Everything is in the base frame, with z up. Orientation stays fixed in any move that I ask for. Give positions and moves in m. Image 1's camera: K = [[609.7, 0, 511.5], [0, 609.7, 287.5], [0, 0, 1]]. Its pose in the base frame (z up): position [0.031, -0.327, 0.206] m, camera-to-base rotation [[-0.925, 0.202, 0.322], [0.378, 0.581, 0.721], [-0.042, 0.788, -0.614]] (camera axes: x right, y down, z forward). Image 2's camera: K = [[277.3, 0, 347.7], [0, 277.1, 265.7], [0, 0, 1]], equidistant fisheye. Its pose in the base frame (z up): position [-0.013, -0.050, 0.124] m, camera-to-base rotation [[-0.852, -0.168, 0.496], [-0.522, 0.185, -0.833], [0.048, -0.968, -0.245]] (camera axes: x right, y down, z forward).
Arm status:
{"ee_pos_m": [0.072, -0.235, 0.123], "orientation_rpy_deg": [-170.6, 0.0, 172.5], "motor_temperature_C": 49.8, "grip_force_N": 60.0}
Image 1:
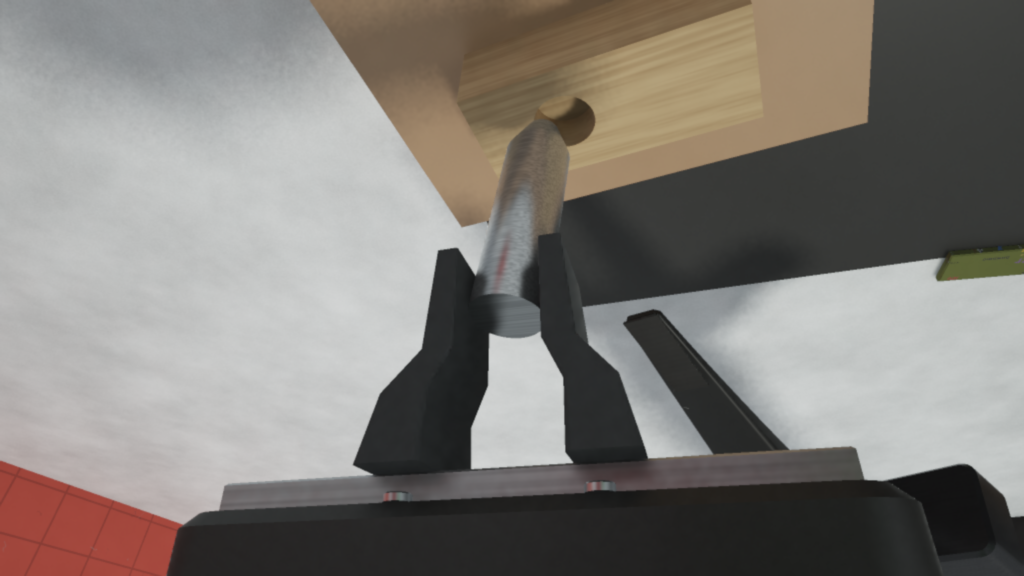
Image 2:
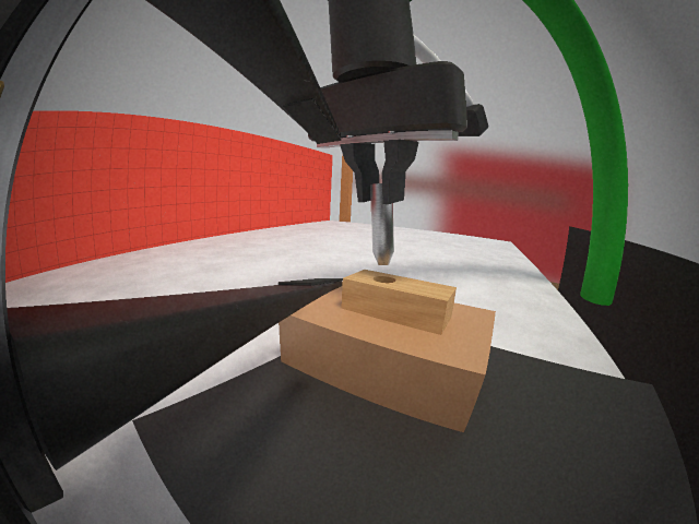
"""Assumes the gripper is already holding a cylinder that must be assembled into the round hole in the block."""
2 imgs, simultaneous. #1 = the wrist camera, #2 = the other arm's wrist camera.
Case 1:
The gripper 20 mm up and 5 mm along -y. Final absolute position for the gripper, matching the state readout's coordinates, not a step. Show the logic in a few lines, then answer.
Now at [0.072, -0.235, 0.123]
Move by [0.000, -0.005, 0.020]
x: 0.072 + 0.000 = 0.072
y: -0.235 - 0.005 = -0.240
z: 0.123 + 0.020 = 0.143
So: [0.072, -0.240, 0.143]

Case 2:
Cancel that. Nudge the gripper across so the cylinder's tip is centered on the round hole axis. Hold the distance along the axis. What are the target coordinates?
[0.068, -0.229, 0.123]
